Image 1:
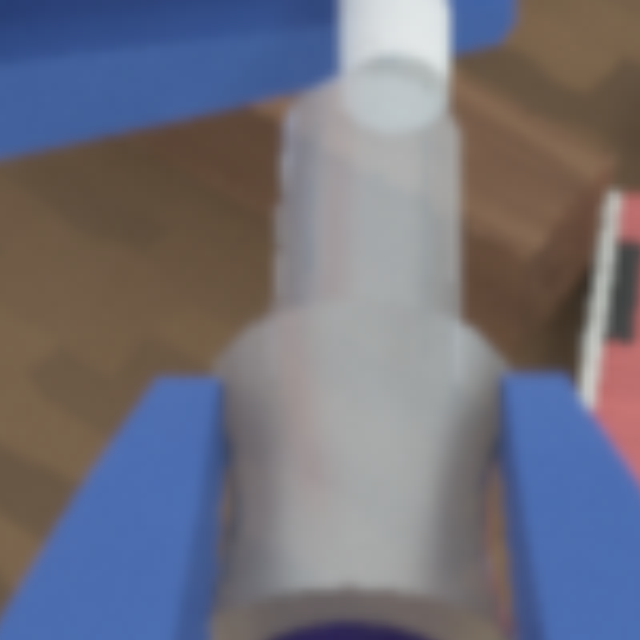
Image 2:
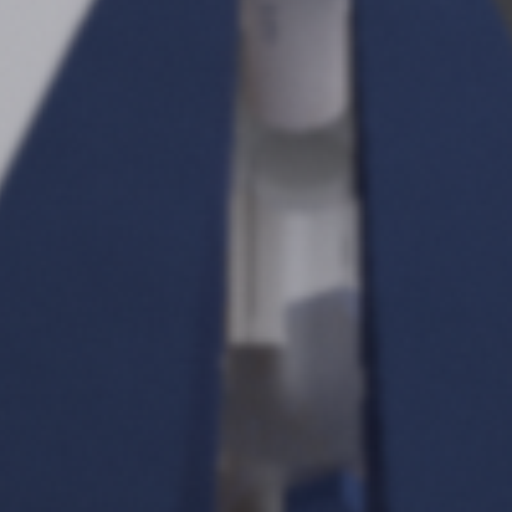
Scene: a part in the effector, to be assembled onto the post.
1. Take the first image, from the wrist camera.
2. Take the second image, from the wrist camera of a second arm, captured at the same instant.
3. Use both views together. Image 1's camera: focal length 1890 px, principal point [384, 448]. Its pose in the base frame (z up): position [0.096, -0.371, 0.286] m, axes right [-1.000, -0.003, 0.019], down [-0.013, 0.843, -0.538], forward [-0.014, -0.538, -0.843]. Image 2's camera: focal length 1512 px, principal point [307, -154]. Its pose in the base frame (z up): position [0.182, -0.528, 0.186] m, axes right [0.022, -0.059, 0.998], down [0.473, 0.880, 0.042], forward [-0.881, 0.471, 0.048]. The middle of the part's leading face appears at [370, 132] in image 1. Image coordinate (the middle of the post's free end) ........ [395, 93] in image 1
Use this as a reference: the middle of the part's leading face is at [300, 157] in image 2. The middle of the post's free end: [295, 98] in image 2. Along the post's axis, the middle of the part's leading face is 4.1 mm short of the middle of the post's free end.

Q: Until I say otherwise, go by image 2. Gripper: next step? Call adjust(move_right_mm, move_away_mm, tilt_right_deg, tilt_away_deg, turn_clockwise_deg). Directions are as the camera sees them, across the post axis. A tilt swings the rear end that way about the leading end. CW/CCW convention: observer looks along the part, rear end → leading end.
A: adjust(-0.3, 1.6, 1, 1, 0)
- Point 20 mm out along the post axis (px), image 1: [395, 321]
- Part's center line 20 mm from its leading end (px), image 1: [363, 374]
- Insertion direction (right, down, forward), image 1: [0.00, -0.81, 0.59]
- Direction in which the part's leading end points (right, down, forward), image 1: [0.02, -0.82, 0.57]
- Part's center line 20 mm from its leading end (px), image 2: [295, 357]
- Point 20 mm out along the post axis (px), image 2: [296, 301]
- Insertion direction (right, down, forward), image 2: [0.00, -0.88, -0.47]
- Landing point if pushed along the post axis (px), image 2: [300, 112]
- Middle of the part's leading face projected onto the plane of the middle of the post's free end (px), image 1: [371, 89]
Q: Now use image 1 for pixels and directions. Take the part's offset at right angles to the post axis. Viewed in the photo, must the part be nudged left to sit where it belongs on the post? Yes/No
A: No
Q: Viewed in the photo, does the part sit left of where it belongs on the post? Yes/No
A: Yes
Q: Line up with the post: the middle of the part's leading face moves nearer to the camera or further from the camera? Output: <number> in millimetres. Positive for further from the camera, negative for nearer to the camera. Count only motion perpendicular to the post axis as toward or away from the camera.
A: +0.3
